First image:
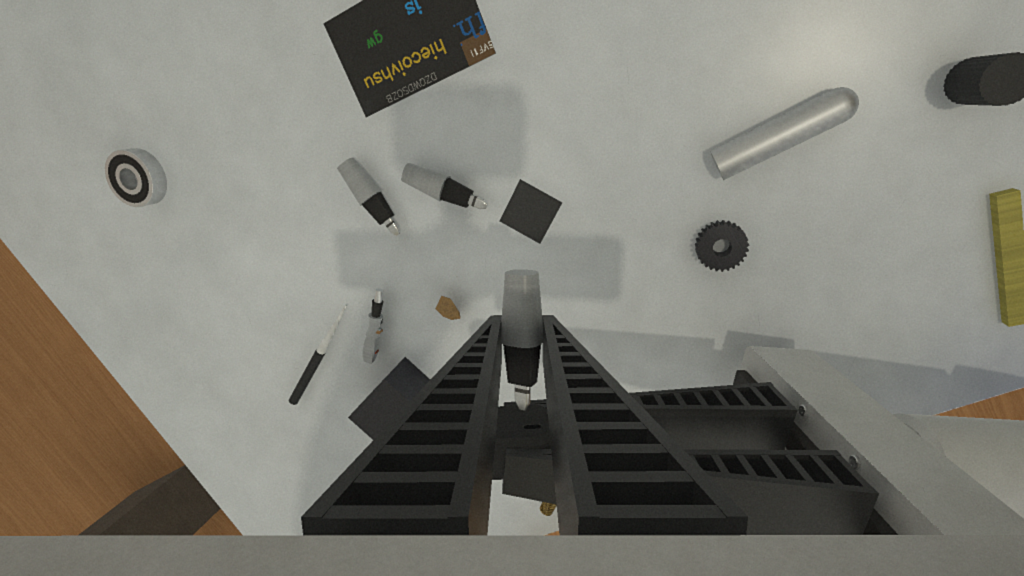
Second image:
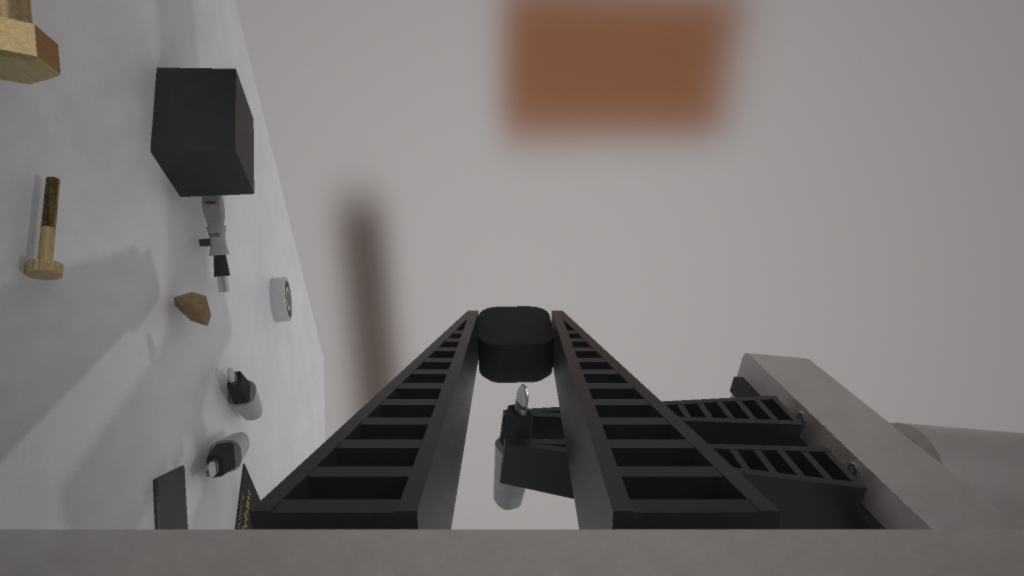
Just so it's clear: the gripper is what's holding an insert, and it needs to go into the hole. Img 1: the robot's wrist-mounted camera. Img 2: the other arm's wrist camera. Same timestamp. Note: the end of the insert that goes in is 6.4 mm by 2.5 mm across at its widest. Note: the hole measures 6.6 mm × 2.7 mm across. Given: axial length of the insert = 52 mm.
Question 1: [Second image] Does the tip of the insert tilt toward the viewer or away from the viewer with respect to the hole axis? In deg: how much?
away, 4.1 degrees

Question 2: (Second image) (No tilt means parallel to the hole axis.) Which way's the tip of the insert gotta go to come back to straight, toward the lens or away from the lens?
Toward
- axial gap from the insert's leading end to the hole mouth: 7 mm

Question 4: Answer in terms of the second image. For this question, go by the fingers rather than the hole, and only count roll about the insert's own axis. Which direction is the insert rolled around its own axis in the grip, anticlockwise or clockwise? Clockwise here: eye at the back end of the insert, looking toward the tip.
clockwise
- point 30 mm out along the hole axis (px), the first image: (527, 354)
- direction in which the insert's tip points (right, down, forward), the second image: [0.12, -0.94, -0.33]

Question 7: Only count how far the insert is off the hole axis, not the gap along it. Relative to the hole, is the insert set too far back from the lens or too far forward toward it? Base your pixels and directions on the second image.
Too far back from the lens, 3 mm.

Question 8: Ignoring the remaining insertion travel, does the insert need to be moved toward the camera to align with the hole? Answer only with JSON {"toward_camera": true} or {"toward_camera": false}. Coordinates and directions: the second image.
{"toward_camera": true}
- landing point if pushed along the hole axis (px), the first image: (523, 425)
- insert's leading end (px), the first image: (522, 409)

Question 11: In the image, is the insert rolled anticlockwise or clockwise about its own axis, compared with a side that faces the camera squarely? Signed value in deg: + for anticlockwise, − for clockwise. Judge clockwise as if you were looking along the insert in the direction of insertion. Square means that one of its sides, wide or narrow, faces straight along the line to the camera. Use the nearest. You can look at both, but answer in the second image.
-34.9
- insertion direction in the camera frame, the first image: [0.07, 0.94, 0.34]
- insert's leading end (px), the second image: (524, 385)

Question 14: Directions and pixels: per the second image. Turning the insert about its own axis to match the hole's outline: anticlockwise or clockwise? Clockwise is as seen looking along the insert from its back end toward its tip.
anticlockwise

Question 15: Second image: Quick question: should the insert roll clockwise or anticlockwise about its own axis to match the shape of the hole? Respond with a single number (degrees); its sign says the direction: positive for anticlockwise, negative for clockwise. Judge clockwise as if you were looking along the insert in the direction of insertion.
26.8
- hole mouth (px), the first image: (532, 426)
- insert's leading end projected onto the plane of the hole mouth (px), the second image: (524, 369)
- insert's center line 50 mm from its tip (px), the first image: (521, 277)
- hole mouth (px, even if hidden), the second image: (527, 374)
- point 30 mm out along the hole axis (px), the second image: (526, 441)

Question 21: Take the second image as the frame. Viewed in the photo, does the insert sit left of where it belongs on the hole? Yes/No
Yes

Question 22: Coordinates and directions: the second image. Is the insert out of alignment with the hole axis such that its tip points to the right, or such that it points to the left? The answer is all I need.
right

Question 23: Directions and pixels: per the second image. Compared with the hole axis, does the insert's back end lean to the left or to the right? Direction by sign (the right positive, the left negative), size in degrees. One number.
-6.5
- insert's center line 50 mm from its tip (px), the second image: (508, 495)

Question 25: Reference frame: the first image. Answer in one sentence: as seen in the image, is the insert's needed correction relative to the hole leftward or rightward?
Its needed correction is rightward.
